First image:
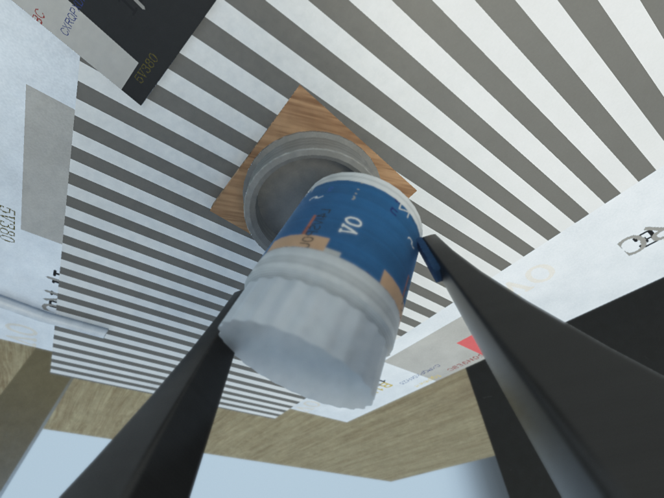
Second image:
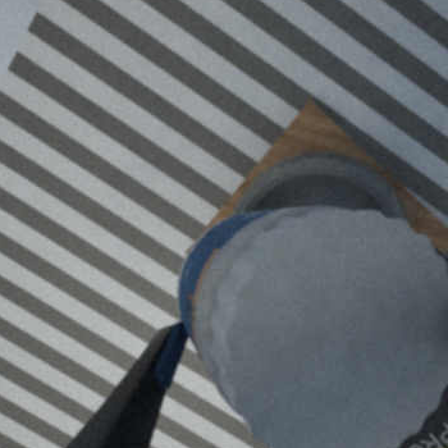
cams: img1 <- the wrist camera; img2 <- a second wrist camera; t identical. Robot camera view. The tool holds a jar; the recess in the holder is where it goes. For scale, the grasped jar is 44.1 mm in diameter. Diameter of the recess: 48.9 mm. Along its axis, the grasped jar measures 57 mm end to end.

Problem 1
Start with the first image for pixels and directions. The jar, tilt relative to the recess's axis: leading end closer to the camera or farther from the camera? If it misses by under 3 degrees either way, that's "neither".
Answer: Closer
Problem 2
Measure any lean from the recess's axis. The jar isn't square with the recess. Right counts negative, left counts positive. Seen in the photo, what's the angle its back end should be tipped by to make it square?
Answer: -26°
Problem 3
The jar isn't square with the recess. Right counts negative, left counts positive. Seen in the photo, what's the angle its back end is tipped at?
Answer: 26°
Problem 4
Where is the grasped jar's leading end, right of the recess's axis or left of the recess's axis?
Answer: Right
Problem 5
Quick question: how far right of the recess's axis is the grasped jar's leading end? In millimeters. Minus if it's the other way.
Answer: +17.8
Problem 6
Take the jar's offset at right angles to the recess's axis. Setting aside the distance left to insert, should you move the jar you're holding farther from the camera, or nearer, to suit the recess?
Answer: Farther
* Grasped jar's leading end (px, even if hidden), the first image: (361, 222)
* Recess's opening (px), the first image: (314, 216)
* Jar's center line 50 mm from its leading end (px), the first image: (304, 343)
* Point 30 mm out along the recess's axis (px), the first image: (317, 264)
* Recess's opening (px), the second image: (317, 254)
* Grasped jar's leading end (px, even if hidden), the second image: (256, 290)
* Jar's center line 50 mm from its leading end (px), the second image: (336, 332)
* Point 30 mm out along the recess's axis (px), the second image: (315, 282)
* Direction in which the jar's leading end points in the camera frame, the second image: [-0.36, -0.10, 0.93]
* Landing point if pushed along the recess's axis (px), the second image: (263, 275)
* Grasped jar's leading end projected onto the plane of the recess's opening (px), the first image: (356, 200)
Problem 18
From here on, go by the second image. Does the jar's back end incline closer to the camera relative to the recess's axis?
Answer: Yes
